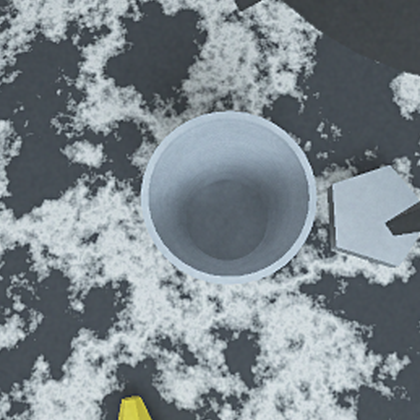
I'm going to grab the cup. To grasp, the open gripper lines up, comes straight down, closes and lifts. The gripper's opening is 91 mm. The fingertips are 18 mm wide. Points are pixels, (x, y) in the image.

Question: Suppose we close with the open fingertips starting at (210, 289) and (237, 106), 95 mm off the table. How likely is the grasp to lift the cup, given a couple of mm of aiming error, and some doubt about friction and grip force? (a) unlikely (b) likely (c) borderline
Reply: c
